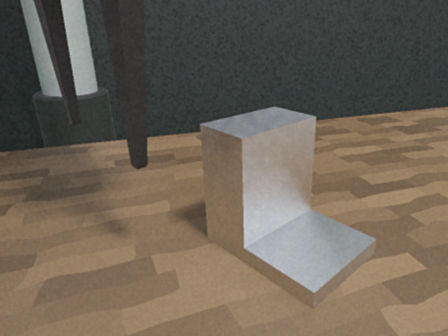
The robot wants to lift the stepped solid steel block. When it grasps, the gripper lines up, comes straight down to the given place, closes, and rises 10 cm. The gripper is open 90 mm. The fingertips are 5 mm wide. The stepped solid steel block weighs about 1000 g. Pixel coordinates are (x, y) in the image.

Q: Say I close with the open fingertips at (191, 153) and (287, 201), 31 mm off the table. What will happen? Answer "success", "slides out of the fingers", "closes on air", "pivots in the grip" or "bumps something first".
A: success
